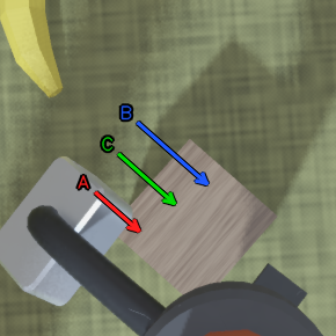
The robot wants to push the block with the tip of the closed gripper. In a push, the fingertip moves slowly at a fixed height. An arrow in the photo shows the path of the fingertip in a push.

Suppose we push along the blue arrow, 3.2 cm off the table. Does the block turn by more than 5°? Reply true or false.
true
